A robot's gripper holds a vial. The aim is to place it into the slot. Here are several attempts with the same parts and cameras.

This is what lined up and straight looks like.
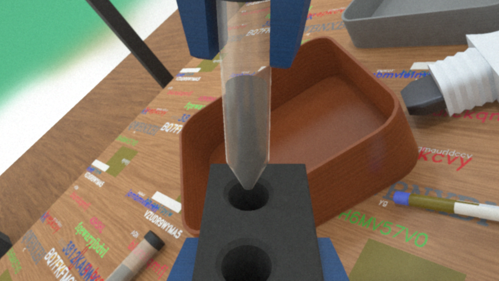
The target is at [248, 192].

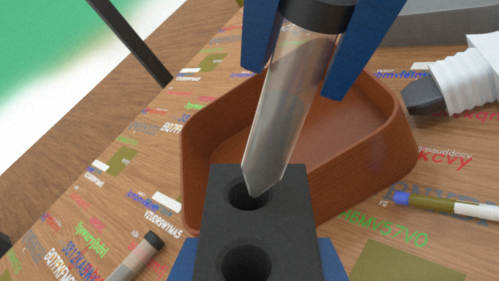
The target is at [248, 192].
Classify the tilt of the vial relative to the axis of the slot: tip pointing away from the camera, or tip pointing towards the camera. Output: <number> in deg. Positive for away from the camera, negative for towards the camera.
5

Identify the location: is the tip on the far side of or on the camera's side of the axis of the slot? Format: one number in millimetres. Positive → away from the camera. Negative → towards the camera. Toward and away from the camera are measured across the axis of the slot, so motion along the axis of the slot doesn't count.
-1.4
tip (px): [253, 193]
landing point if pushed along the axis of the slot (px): [253, 194]

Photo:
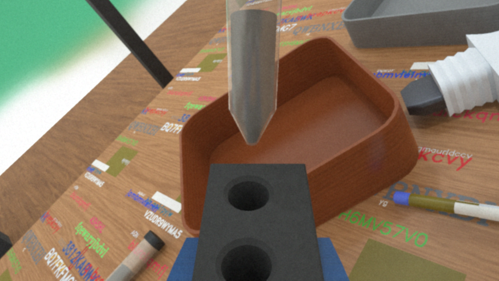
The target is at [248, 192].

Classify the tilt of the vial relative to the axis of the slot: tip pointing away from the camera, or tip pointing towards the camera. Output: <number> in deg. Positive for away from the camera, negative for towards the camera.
-2

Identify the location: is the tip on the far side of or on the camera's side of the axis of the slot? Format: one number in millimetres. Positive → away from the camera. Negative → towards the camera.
-0.5
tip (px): [252, 142]
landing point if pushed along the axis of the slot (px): [252, 193]

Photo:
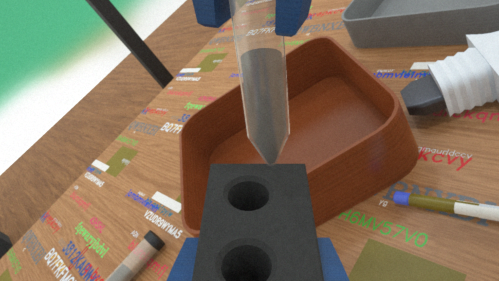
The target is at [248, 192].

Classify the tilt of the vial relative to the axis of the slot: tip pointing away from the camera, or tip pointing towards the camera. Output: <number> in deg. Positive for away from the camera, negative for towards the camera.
-1

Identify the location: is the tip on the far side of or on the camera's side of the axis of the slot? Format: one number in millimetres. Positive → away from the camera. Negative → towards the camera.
5.9
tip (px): [271, 162]
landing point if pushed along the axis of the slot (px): [270, 182]

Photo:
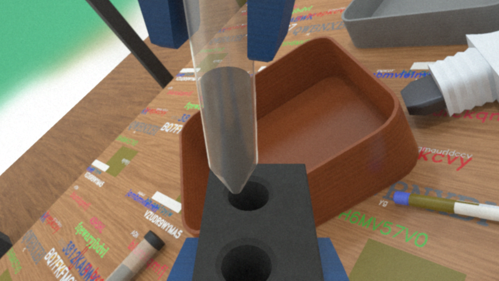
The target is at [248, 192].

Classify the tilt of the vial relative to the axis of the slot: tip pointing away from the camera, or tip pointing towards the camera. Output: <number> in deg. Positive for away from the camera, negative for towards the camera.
5

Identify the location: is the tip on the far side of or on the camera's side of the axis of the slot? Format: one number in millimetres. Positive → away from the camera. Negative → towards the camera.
-12.1
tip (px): [236, 189]
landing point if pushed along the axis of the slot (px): [237, 216]
